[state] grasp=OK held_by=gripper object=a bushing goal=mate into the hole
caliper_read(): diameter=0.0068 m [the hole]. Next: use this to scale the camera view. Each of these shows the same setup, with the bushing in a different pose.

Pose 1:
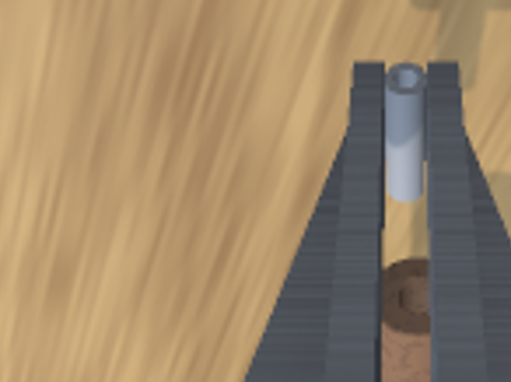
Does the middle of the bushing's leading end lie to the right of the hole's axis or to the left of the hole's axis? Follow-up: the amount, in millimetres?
1.8 mm left
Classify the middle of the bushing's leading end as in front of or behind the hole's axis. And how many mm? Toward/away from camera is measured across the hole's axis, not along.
2.0 mm behind
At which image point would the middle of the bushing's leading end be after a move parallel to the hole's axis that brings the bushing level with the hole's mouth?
[407, 286]
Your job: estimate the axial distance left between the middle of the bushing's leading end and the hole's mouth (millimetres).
27.4

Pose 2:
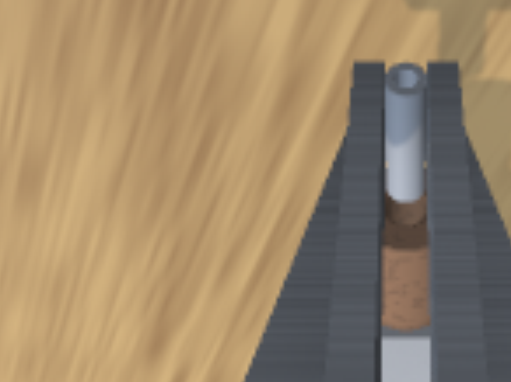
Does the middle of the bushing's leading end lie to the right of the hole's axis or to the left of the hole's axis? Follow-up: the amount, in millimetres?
0.0 mm
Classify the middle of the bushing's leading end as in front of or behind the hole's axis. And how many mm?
0.0 mm
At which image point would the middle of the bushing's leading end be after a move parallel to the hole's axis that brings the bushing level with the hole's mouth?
[406, 206]
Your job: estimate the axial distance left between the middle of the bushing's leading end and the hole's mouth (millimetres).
6.6

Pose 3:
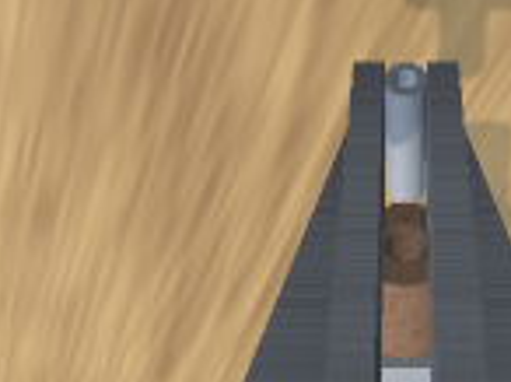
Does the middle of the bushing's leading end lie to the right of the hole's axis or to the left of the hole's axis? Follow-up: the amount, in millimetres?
0.1 mm right
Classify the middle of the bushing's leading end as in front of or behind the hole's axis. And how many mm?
0.1 mm in front
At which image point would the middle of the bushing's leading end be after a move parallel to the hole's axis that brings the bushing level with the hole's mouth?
[406, 243]
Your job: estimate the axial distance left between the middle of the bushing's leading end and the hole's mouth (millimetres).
19.1

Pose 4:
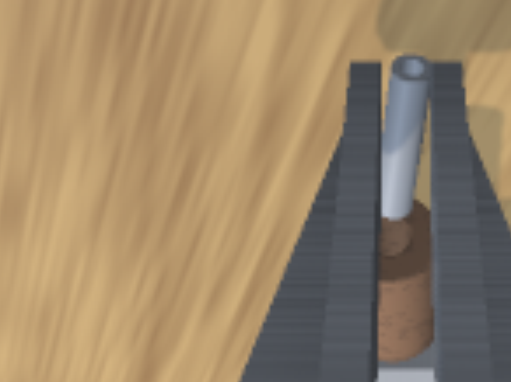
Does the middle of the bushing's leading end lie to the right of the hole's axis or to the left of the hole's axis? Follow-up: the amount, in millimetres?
0.8 mm right
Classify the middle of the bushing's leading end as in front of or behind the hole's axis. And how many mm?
1.4 mm behind
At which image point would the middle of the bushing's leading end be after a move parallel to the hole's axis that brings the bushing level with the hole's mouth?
[393, 228]
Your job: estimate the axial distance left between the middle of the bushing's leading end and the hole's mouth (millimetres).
7.7

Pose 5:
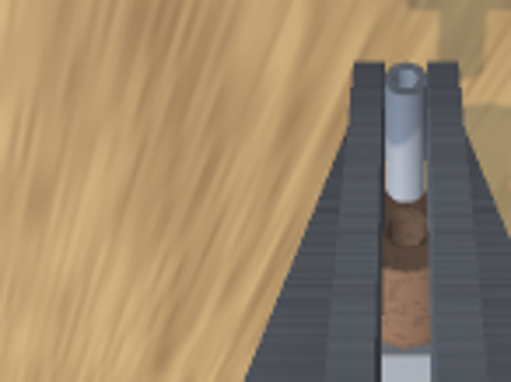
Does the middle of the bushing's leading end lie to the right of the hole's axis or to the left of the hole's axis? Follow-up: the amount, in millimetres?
0.1 mm left
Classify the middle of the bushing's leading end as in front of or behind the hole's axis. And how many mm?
0.1 mm behind
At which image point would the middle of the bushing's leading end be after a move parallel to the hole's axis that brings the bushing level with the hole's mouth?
[405, 228]
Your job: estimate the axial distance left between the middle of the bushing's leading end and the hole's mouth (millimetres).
13.8

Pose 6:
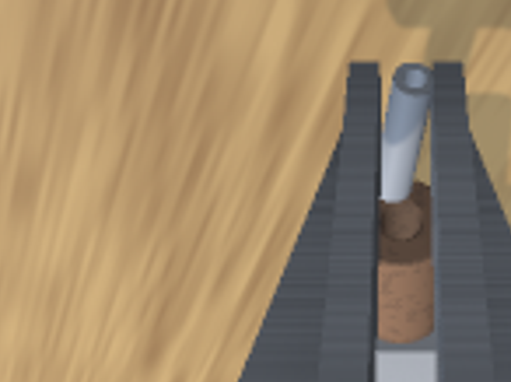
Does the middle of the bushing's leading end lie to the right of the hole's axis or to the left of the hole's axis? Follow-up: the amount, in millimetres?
1.3 mm left
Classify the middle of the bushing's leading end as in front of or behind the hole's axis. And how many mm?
2.2 mm behind
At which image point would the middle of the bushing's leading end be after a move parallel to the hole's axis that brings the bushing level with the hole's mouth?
[392, 209]
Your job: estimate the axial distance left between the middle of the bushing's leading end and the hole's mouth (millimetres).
7.5

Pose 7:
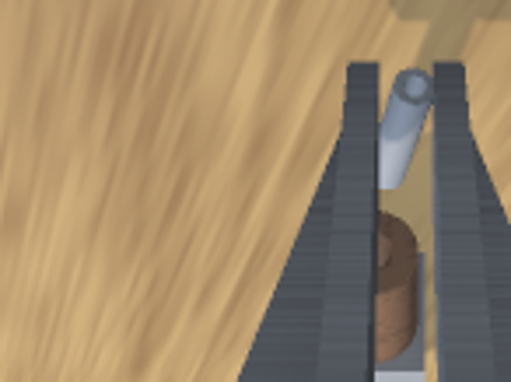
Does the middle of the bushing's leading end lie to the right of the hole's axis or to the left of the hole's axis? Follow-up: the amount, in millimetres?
3.2 mm right
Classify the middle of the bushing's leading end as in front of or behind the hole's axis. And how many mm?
3.4 mm behind
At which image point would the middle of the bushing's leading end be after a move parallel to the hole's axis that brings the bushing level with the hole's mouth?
[387, 233]
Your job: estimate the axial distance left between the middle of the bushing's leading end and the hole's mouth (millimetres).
21.0
